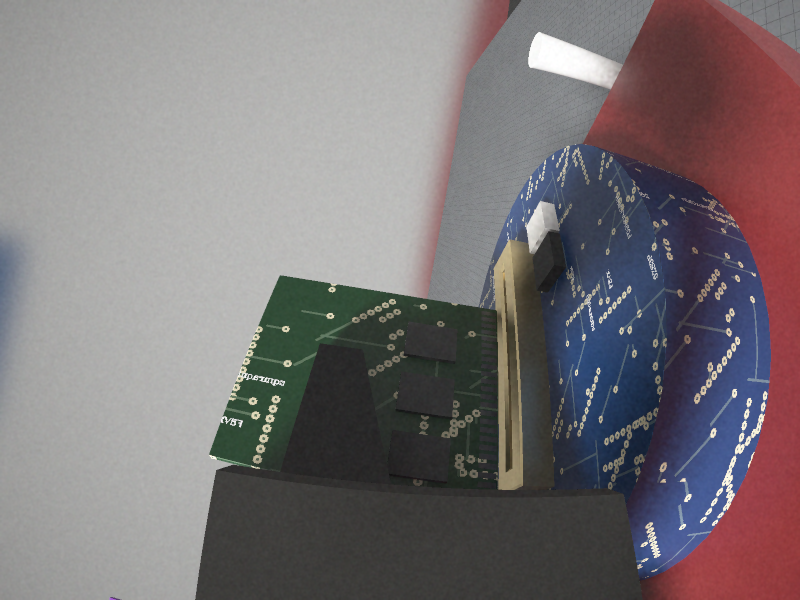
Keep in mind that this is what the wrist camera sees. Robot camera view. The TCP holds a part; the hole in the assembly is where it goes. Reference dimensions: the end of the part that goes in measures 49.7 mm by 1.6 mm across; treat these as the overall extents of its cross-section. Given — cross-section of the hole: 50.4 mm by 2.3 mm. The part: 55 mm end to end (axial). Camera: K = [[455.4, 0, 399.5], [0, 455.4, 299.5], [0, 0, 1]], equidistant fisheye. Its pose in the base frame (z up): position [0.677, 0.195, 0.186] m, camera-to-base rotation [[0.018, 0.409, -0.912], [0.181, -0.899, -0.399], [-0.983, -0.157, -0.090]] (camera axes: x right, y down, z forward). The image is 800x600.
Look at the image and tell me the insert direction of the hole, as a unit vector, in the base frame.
[0.00, 0.00, -1.00]
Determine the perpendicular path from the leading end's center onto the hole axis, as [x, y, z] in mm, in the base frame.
[-7.3, 6.0, 0.0]
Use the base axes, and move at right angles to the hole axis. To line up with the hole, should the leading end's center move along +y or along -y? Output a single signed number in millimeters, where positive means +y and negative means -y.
6
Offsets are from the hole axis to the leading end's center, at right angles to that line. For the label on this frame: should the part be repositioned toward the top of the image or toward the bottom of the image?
Top
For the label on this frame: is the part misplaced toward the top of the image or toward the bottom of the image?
Bottom
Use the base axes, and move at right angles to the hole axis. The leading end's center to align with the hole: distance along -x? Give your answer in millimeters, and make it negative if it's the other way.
7
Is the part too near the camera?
Yes
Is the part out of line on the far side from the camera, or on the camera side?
On the camera side, 3 mm.
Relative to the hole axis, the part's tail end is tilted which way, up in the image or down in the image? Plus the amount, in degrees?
Up, 1°
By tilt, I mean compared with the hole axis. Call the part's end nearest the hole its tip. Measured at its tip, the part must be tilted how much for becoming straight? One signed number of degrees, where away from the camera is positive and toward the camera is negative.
+6°
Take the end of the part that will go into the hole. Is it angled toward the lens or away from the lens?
Toward the lens
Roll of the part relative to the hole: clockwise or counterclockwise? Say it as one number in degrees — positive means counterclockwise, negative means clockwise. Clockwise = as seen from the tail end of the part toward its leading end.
9
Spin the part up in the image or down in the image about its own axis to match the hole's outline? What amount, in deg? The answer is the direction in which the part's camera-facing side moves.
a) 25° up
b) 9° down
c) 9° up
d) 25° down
b
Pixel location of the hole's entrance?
[506, 357]
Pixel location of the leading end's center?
[497, 397]
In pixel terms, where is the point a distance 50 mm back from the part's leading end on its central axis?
[269, 359]
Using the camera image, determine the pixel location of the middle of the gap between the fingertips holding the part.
[338, 360]
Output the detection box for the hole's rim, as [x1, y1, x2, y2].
[500, 266, 511, 468]
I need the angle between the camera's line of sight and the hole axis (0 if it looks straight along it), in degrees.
70°
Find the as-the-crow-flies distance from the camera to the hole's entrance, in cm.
10.3 cm
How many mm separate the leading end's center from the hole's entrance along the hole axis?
2 mm
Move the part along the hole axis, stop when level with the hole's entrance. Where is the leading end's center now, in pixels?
[505, 398]
